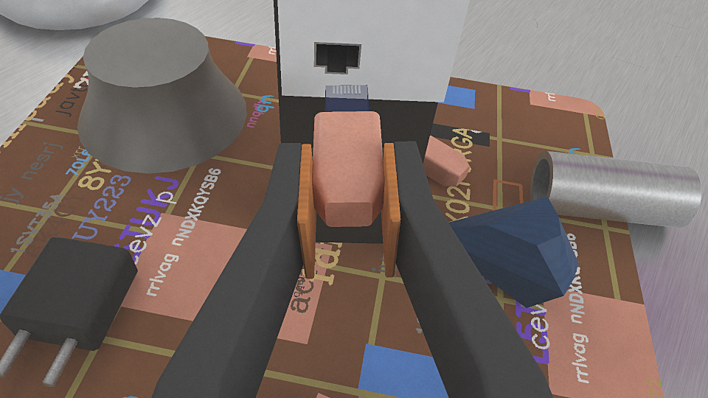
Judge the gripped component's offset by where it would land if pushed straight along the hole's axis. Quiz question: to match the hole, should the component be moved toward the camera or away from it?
Toward it
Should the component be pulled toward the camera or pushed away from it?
pulled
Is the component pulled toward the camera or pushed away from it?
pushed
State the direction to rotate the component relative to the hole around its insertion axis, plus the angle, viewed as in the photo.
clockwise, 4°
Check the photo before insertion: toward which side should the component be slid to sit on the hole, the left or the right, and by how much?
The left, 2.6 mm
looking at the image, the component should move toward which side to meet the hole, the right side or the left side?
the left side
